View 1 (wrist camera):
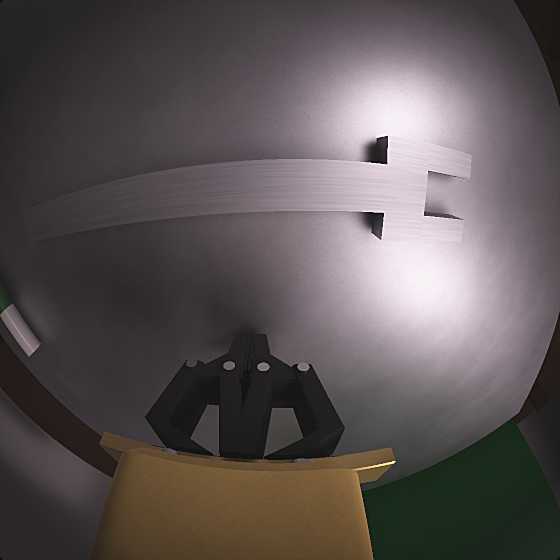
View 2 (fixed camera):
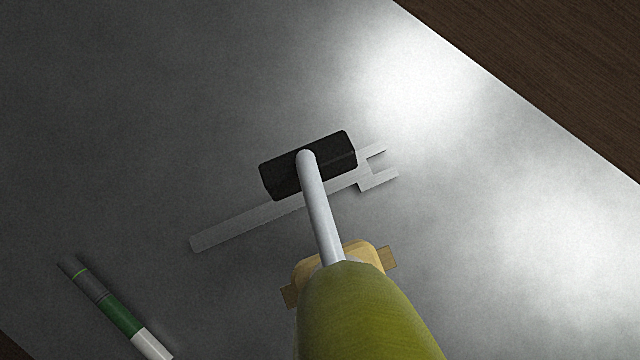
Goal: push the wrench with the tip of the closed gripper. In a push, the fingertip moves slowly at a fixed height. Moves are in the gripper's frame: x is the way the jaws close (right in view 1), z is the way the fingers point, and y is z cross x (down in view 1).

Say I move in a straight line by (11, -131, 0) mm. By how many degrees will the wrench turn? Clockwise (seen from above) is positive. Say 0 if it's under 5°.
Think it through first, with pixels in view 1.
The push goes from (252, 349) to (281, 41).
In view 1, it goes mostly up.
The center of mass is at (228, 186).
The push's line passes right of the center of mass.
Pushing up, right of the center of mass, turns it counterclockwise.
Answer: -19

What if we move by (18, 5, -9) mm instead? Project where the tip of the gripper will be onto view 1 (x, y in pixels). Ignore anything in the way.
(289, 371)

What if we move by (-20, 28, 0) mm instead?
(220, 384)

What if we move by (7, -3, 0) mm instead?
(267, 345)

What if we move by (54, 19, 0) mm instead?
(352, 373)

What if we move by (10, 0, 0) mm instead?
(272, 350)

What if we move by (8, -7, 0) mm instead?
(269, 338)
